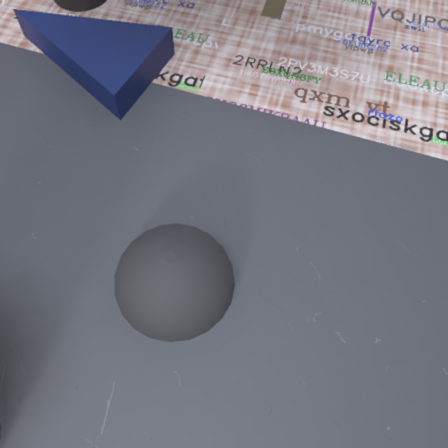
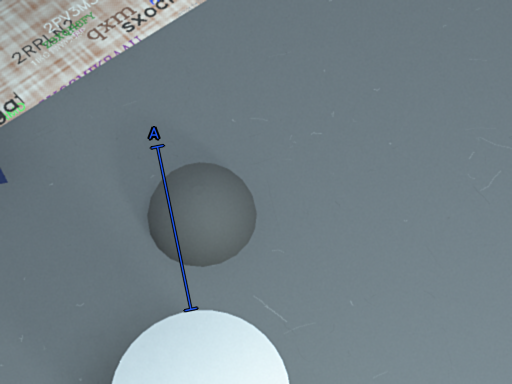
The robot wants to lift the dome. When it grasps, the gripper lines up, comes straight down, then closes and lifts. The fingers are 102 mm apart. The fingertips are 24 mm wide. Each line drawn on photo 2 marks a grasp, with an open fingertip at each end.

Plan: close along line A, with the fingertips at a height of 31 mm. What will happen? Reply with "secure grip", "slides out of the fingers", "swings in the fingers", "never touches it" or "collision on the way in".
collision on the way in
